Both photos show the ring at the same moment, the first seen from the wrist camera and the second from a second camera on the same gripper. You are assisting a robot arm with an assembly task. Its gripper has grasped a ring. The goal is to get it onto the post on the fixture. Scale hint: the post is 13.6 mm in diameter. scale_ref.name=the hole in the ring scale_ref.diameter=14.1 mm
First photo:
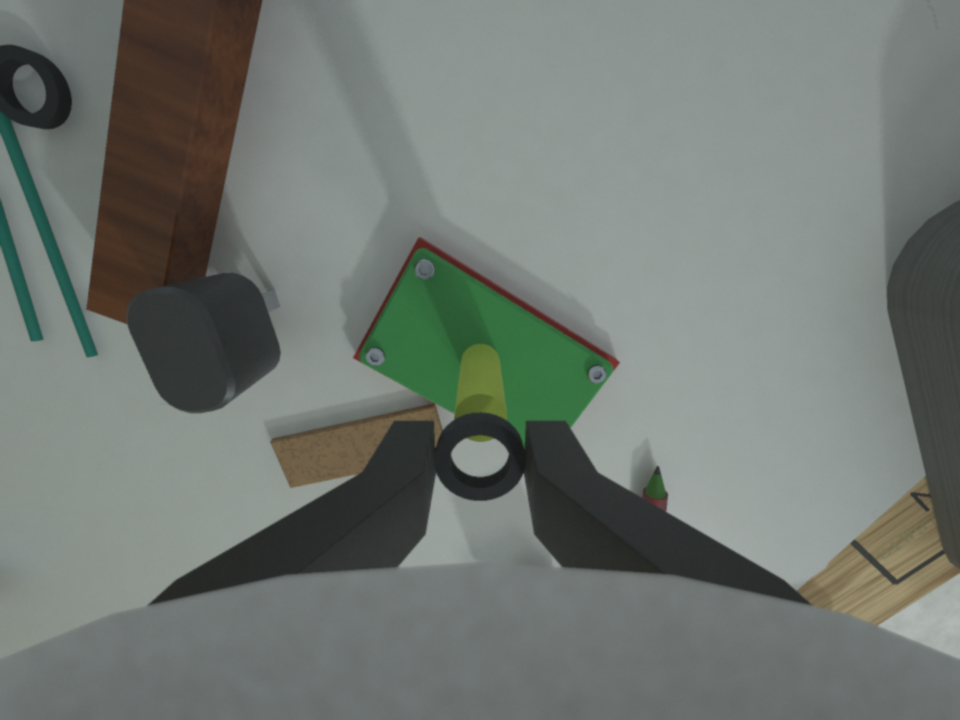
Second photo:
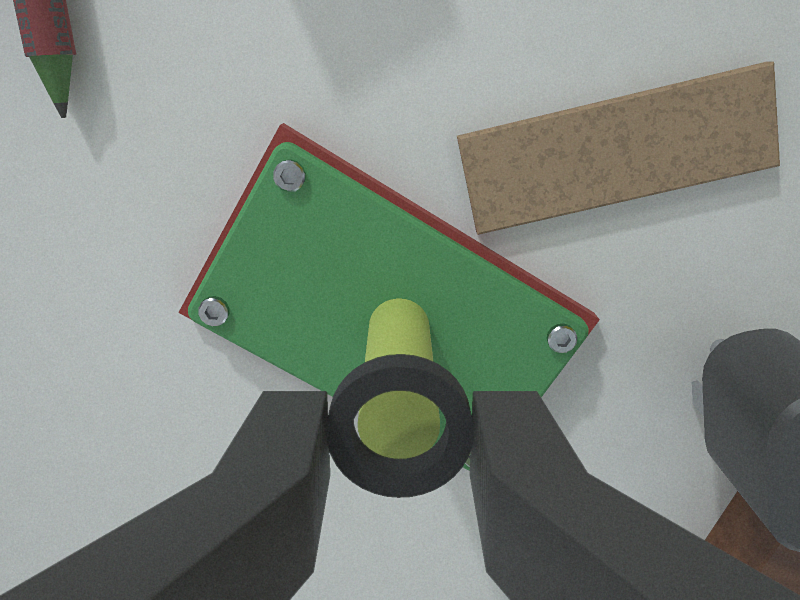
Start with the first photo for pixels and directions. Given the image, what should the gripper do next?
Move the ring 5.3 mm toward the viewer. Then push it straight on.
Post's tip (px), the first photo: [480, 418]
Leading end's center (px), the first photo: [479, 451]
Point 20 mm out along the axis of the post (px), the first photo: [480, 460]
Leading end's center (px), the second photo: [399, 418]
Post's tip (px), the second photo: [398, 425]
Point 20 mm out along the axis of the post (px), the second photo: [398, 498]
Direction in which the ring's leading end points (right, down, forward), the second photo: [0.00, -0.32, 0.95]
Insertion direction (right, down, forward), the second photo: [0.00, -0.32, 0.95]
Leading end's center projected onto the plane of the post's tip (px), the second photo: [399, 396]
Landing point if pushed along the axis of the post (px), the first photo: [479, 437]
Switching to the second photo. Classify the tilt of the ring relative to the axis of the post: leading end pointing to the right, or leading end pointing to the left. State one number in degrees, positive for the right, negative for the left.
0
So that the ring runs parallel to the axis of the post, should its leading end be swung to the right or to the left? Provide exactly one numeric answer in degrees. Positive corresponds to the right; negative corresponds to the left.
0
